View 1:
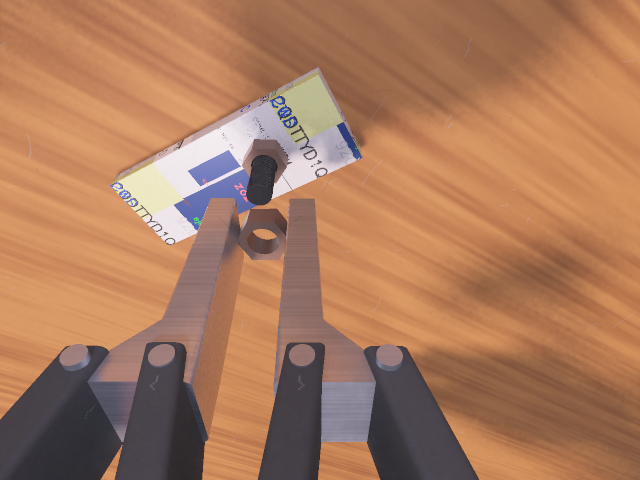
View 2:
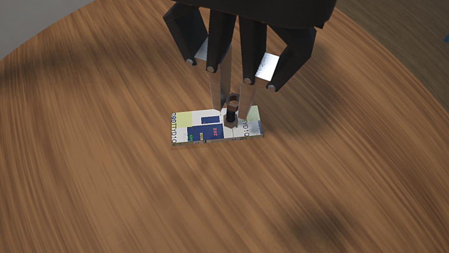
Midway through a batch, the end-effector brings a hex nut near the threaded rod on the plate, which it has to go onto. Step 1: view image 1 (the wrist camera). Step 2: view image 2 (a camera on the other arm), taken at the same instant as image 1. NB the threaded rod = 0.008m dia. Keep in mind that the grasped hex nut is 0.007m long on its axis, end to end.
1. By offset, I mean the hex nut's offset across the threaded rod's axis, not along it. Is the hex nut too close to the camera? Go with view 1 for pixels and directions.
No.

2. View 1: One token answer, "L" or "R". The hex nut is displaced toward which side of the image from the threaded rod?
R

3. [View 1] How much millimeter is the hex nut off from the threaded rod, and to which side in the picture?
3 mm to the right

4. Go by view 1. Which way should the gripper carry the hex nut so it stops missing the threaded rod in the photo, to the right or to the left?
It should carry it to the left.
